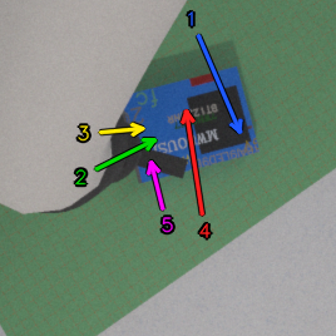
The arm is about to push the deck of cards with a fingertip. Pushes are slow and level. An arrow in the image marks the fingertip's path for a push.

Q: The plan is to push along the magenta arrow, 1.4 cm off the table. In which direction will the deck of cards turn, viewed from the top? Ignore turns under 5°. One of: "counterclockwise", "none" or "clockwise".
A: clockwise
